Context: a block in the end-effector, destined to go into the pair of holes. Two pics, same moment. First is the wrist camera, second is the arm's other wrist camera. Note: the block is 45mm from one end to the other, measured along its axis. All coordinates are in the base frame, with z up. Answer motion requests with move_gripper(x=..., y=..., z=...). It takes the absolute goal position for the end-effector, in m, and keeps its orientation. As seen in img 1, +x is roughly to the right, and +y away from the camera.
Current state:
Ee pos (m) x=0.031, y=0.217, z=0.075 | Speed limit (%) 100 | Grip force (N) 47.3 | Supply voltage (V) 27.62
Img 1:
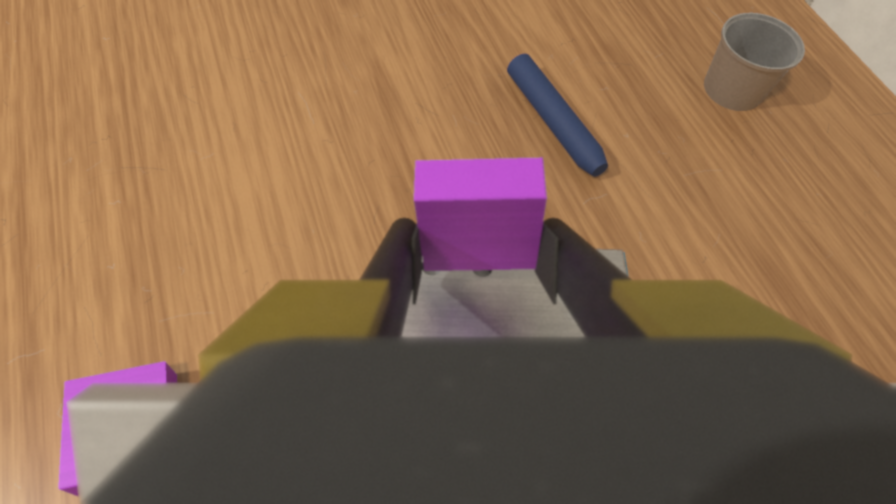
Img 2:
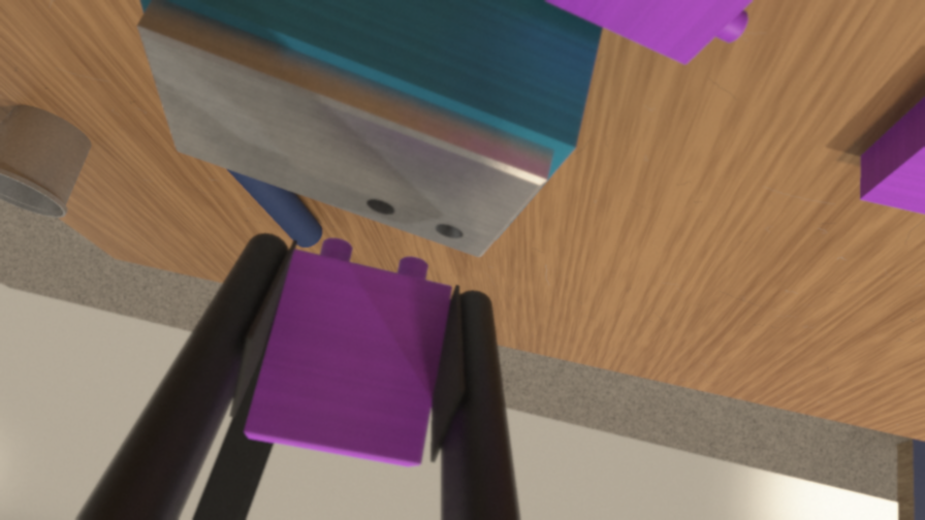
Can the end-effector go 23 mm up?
move_gripper(x=0.031, y=0.217, z=0.098)

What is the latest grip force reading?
47.3 N

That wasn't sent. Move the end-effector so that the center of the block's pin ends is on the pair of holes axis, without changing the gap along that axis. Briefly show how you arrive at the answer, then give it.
Now at x=0.031, y=0.217, z=0.075
Move by x=-0.006, y=0.005, z=0.000
x: 0.031 - 0.006 = 0.025
y: 0.217 + 0.005 = 0.222
z: 0.075 + 0.000 = 0.075
Final answer: move_gripper(x=0.025, y=0.222, z=0.075)
